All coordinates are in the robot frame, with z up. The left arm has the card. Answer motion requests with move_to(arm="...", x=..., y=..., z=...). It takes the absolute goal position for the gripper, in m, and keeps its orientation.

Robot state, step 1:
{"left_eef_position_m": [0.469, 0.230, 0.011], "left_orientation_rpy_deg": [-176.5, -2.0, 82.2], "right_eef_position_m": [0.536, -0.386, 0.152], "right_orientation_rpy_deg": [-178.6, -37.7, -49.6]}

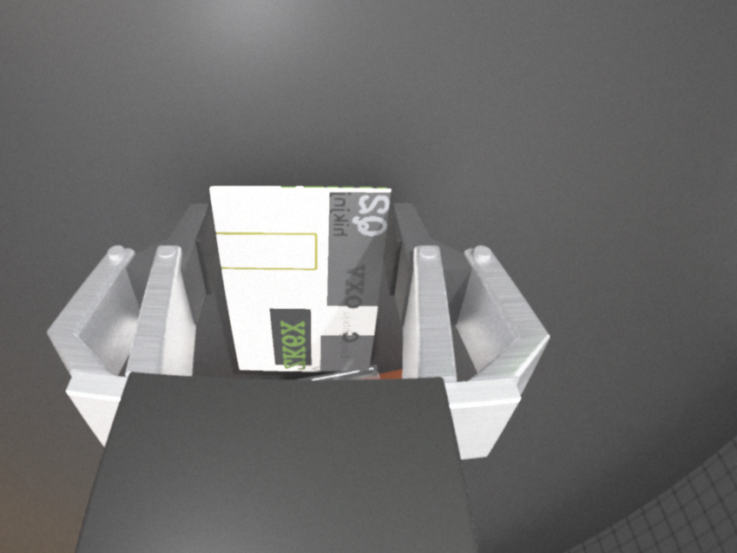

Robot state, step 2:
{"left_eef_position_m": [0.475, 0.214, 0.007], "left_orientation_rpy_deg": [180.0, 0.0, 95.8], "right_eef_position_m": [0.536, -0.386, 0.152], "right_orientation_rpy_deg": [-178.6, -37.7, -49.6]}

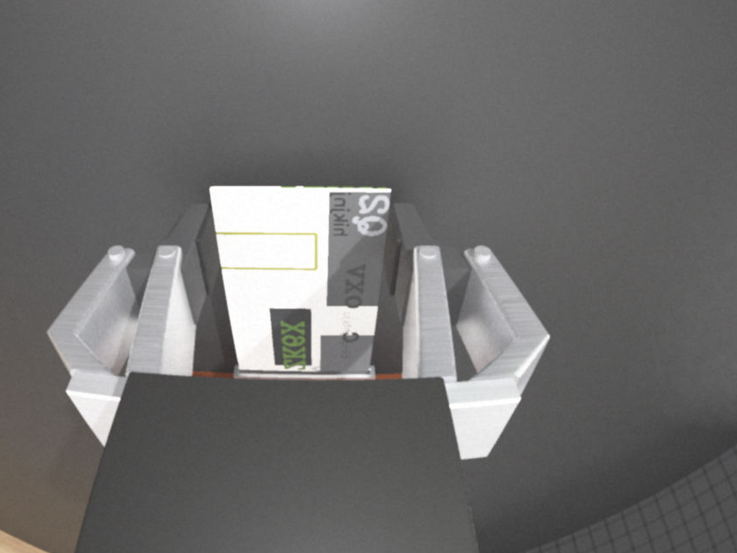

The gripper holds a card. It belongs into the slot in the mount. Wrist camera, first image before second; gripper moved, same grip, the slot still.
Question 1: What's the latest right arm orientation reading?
[-178.6, -37.7, -49.6]

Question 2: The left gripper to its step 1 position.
move_to(arm="left", x=0.469, y=0.230, z=0.011)
